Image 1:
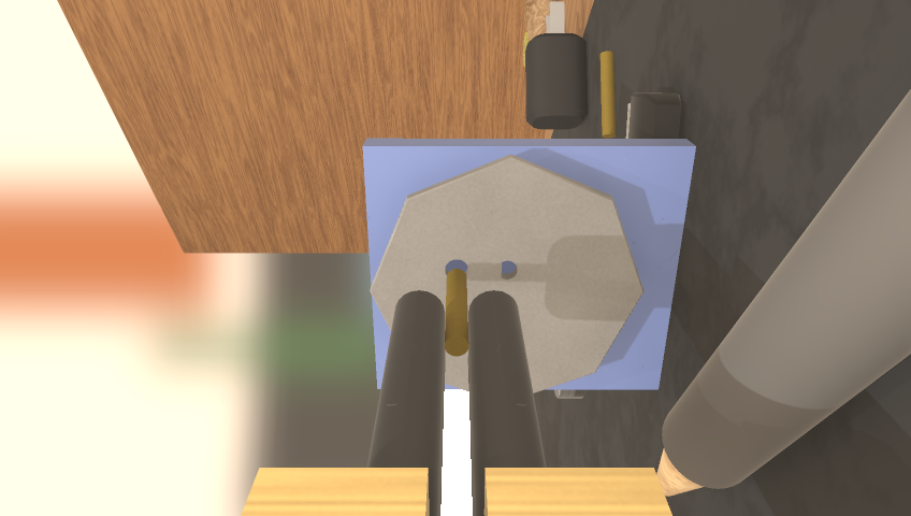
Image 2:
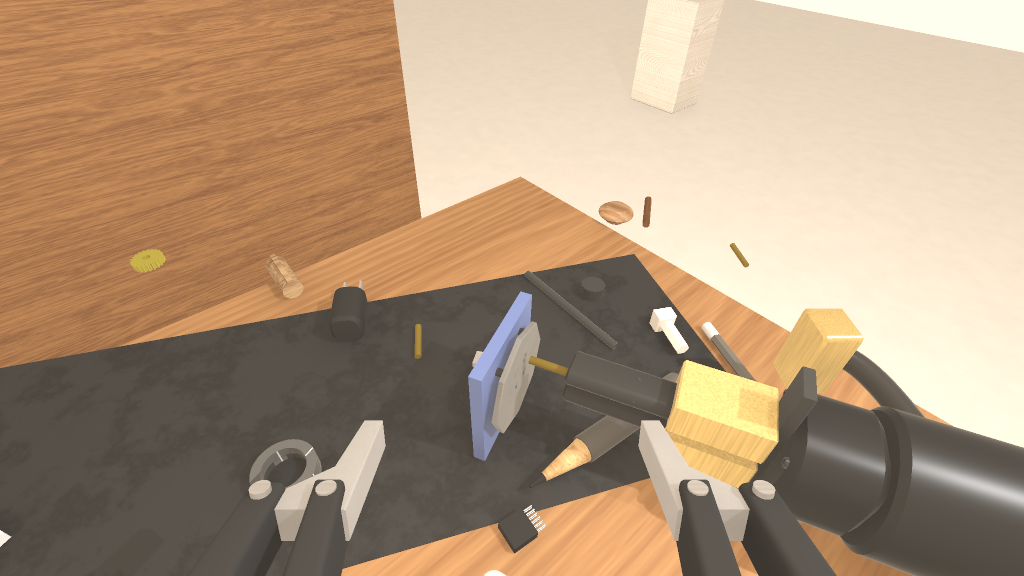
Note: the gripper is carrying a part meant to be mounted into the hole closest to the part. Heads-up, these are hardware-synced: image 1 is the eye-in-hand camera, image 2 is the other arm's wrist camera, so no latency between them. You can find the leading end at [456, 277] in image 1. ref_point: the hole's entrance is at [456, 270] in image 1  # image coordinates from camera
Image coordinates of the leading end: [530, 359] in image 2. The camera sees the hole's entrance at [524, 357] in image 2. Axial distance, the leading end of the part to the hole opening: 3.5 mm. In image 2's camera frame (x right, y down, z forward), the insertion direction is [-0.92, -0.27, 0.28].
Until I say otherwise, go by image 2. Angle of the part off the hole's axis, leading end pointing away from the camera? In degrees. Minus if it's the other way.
0
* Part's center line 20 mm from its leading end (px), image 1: [456, 318]
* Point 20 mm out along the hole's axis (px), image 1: [456, 308]
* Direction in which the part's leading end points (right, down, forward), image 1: [0.00, -0.42, 0.91]
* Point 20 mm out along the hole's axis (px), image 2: [556, 367]
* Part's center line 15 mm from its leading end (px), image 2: [553, 367]
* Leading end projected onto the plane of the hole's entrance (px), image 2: [524, 357]
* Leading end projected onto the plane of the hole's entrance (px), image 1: [456, 271]
